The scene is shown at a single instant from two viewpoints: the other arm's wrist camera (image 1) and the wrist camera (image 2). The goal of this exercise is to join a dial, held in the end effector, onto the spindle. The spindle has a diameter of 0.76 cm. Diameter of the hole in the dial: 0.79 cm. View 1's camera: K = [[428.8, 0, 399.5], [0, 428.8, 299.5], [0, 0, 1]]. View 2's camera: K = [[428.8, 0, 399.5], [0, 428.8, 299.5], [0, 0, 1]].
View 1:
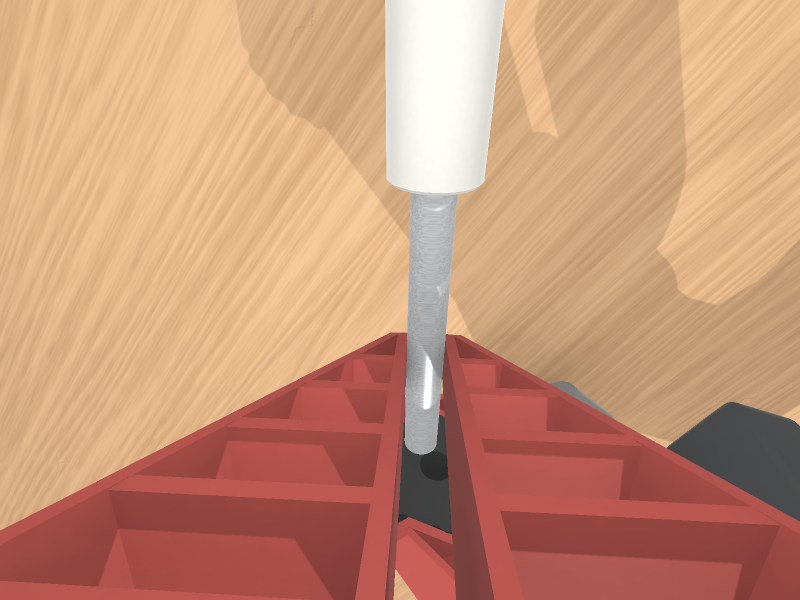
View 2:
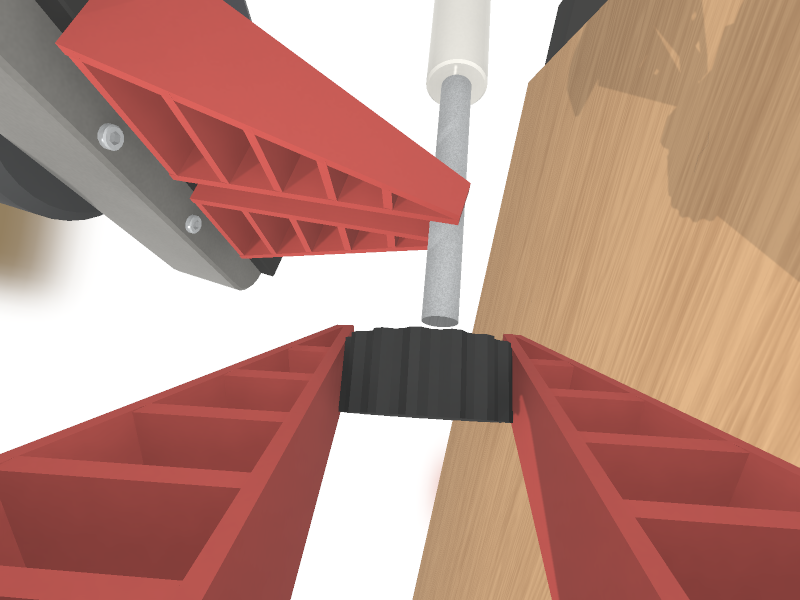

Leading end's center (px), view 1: (436, 465)
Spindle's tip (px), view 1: (420, 440)
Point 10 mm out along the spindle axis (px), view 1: (419, 467)
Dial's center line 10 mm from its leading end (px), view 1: (431, 489)
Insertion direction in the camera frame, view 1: [0.01, -0.84, -0.54]
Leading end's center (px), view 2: (427, 344)
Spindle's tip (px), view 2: (439, 321)
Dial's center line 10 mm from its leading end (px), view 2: (425, 398)
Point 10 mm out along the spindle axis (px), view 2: (436, 370)
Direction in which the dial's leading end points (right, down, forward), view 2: [0.06, -0.96, 0.28]
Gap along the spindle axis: 0.60 cm
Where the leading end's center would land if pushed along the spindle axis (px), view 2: (430, 315)
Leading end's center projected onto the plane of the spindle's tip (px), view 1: (437, 449)
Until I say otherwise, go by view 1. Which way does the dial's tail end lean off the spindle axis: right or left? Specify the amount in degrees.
4° left
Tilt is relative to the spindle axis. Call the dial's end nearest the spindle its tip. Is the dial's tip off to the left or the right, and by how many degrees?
The right, 4°
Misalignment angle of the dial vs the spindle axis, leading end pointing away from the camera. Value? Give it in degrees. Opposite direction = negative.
-2
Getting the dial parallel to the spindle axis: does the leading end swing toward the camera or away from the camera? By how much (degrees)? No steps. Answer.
2° away
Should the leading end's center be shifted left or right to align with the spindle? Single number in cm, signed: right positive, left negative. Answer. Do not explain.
-0.41
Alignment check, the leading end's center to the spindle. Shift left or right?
Left
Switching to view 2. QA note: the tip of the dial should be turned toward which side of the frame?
Right
